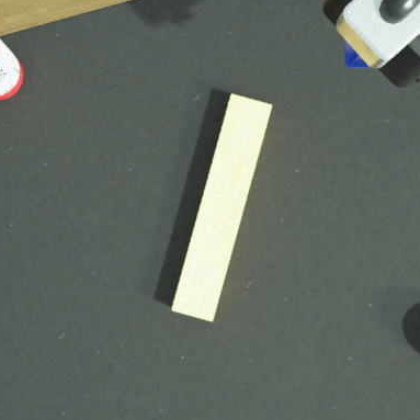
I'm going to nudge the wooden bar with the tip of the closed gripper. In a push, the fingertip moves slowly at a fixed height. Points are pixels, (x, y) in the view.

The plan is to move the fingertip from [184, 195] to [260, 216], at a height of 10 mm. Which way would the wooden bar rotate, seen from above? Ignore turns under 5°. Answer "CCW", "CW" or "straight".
CW
